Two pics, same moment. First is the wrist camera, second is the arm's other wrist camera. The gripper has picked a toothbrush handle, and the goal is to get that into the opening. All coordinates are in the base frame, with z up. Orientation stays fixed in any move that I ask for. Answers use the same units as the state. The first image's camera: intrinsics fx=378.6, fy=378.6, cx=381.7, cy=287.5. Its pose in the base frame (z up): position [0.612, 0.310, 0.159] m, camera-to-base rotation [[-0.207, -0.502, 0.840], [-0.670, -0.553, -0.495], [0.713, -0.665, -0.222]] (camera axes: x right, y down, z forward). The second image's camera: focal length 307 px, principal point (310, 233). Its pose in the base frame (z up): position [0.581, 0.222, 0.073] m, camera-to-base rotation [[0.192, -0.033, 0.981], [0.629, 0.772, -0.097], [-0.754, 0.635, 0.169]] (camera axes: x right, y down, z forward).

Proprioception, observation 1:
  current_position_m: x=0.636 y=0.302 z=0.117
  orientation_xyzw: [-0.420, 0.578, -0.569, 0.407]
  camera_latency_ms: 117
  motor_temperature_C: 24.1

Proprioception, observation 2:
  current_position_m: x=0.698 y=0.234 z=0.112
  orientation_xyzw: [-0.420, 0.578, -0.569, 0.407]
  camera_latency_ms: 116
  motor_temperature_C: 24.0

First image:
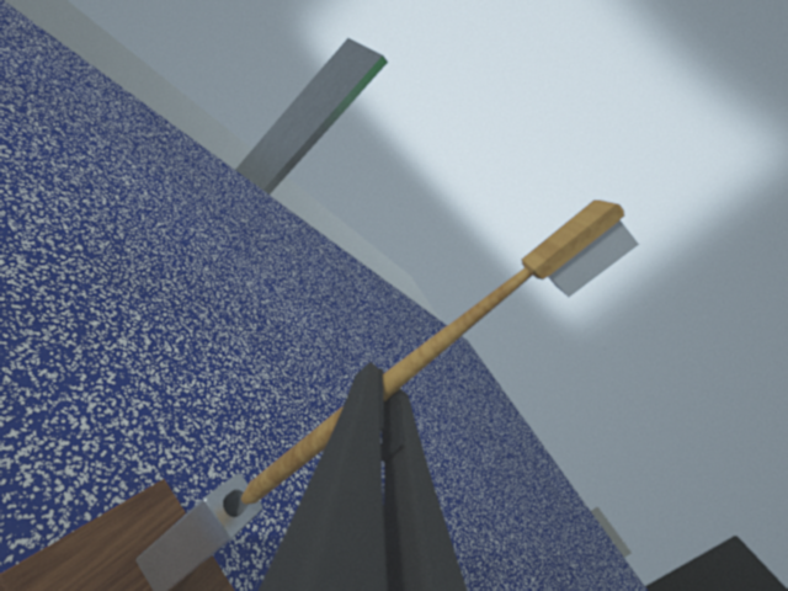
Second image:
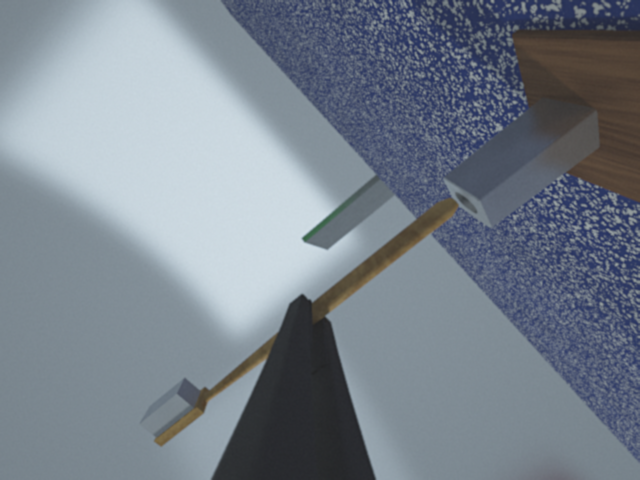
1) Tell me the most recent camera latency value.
116 ms

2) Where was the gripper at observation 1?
x=0.636 y=0.302 z=0.117

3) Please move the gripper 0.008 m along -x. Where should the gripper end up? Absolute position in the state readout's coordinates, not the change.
x=0.690 y=0.234 z=0.112
